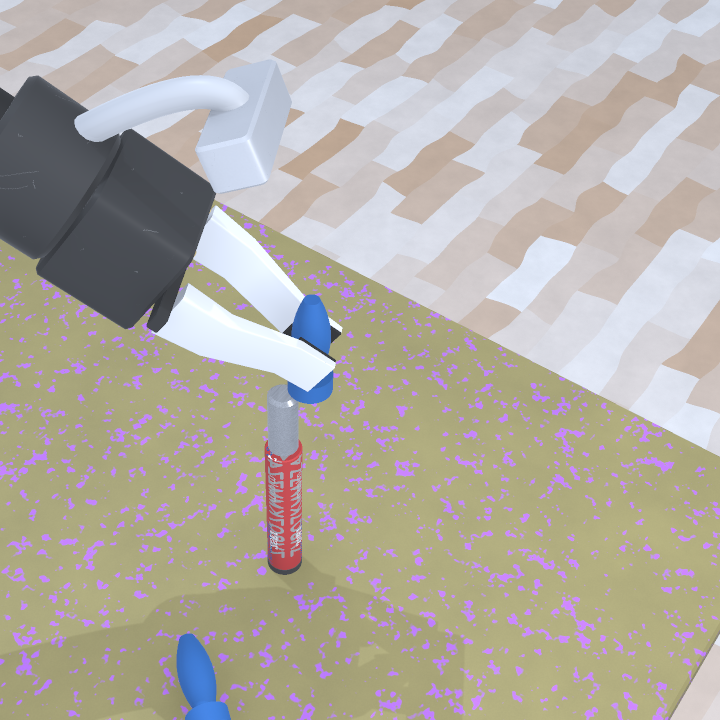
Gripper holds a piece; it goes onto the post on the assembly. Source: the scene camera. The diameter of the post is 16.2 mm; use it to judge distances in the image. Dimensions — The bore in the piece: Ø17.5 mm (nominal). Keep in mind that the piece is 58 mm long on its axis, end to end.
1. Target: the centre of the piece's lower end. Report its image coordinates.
(310, 388)
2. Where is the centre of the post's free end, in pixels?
(282, 393)
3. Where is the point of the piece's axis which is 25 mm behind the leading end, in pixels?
(310, 351)
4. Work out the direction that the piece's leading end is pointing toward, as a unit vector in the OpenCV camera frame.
[-0.04, 0.74, 0.67]
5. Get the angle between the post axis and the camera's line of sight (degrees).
42
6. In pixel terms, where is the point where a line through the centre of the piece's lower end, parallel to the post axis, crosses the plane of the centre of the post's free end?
(310, 389)
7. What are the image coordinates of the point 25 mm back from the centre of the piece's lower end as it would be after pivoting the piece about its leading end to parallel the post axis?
(310, 354)
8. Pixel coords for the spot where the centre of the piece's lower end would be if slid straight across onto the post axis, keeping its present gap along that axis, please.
(282, 392)
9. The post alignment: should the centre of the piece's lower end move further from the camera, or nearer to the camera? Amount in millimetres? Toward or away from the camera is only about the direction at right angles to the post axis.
2.5 mm nearer
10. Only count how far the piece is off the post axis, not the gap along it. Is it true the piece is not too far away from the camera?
No
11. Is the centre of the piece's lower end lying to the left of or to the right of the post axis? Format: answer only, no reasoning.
Right
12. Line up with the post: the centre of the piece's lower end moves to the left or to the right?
Left
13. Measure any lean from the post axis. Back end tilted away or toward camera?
away
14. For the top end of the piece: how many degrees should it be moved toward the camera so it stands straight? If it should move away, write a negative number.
+4°
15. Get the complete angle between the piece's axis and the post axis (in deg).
4
